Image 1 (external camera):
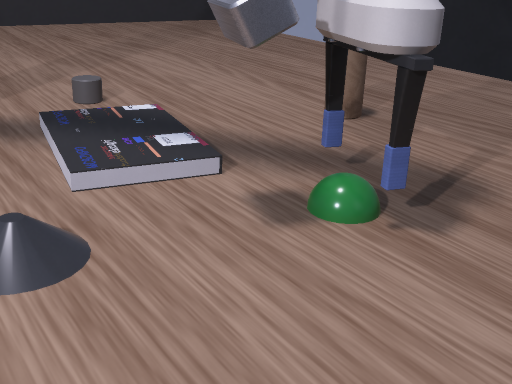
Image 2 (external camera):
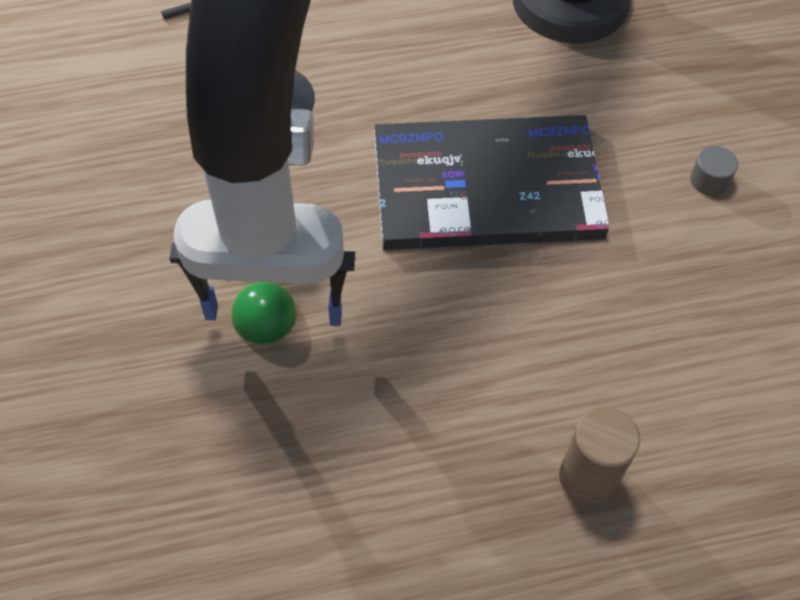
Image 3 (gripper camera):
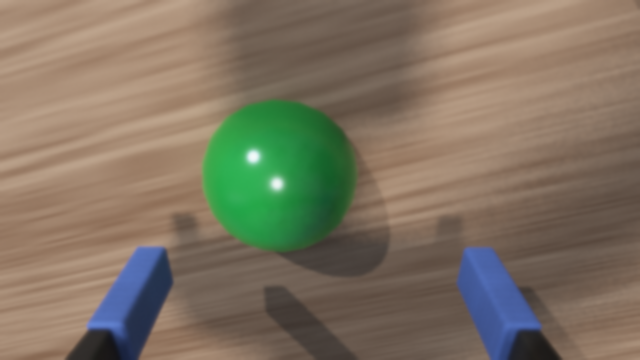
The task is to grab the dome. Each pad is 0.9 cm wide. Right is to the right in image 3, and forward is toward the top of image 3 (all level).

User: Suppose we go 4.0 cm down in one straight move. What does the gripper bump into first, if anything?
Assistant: The table
